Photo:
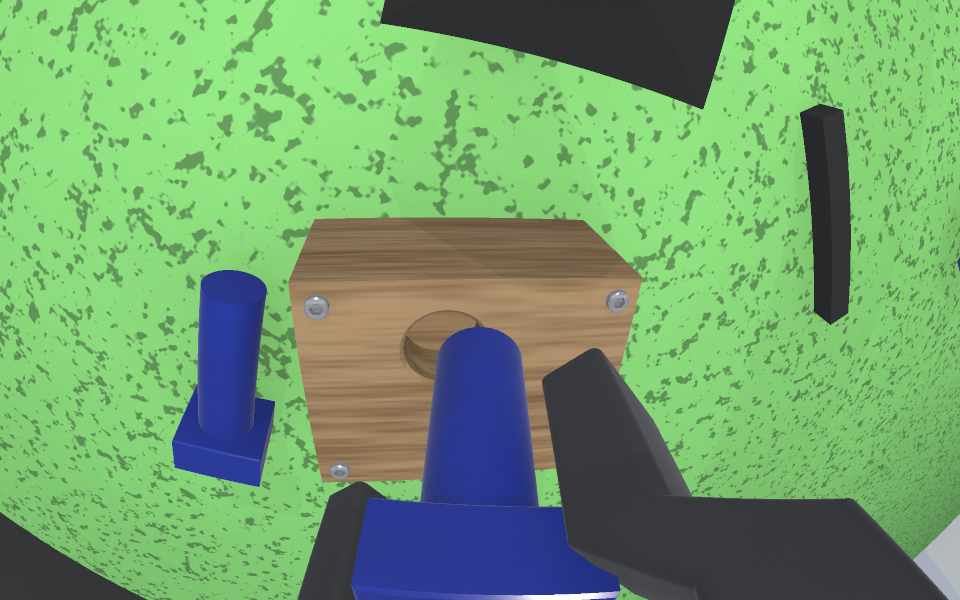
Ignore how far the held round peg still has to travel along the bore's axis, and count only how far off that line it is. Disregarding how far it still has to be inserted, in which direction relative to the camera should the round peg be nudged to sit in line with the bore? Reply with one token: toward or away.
toward
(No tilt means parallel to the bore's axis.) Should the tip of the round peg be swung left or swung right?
It should be swung left.
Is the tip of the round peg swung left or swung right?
It's swung right.
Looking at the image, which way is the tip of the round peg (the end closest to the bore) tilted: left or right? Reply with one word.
right
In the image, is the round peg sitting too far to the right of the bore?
Yes
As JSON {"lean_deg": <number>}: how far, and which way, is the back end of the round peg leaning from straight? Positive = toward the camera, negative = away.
{"lean_deg": 1.8}
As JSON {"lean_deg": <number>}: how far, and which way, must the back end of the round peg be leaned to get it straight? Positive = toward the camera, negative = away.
{"lean_deg": -1.8}
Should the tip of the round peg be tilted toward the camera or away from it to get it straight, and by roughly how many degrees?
Toward the camera, 1.8°
